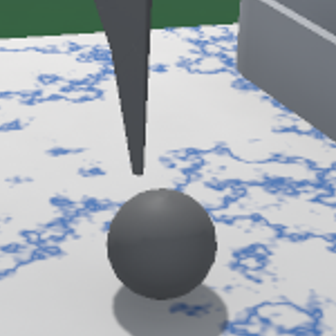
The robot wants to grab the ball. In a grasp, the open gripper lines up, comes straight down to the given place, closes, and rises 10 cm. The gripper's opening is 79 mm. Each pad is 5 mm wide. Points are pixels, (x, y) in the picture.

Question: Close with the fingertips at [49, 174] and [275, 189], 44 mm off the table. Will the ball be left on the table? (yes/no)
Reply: yes
